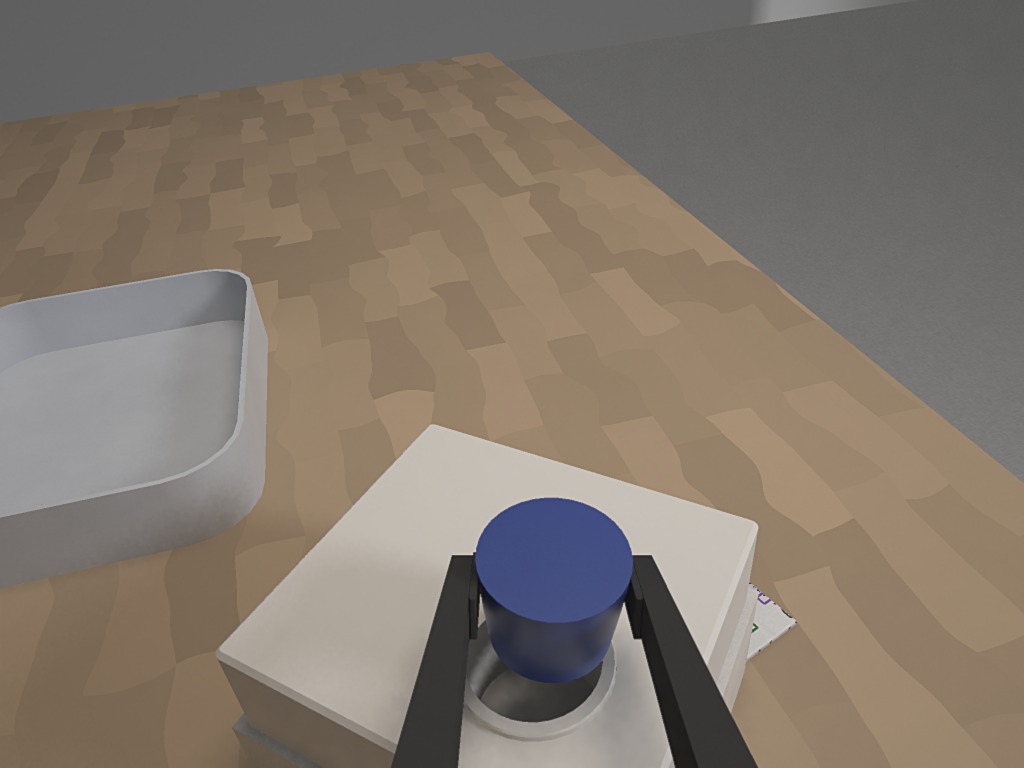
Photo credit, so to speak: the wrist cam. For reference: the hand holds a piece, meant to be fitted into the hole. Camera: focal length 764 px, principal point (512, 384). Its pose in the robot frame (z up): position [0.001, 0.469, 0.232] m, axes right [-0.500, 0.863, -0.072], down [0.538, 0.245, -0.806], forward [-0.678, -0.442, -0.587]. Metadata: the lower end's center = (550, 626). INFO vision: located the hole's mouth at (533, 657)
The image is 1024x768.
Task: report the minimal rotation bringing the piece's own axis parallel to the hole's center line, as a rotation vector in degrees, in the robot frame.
[5, 0, 0]

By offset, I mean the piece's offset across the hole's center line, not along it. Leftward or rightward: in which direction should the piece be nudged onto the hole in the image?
Leftward

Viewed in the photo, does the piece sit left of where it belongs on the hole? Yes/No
No

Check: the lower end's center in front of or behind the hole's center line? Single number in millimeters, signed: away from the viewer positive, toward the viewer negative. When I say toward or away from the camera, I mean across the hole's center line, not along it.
+2.8

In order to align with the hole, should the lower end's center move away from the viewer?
no

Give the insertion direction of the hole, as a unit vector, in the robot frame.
[0.00, 0.00, -1.00]

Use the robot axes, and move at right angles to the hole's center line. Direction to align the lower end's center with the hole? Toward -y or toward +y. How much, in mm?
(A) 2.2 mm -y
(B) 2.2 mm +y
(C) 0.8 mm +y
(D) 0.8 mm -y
A

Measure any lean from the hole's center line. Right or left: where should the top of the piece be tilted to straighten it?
left

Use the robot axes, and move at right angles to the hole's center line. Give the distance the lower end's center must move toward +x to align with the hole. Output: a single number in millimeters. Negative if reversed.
+4.8

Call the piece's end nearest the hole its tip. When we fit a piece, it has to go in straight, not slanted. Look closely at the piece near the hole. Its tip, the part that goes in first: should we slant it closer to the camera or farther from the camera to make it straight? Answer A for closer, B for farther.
A

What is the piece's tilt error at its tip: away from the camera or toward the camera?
The tip is off by 2.1° away from the camera.

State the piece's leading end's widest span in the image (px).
123 px

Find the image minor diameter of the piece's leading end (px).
106 px

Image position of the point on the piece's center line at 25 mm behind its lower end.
(553, 556)

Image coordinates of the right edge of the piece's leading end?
(611, 624)

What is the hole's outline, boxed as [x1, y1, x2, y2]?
[465, 601, 602, 722]

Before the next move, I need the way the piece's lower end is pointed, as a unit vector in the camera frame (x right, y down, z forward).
[0.00, 0.79, 0.62]

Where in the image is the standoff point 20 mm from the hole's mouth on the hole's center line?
(528, 602)

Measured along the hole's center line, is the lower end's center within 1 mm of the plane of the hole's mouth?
no

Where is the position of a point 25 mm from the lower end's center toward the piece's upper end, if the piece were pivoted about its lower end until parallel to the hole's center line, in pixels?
(545, 553)

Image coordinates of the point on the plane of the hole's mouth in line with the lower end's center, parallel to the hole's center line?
(551, 645)
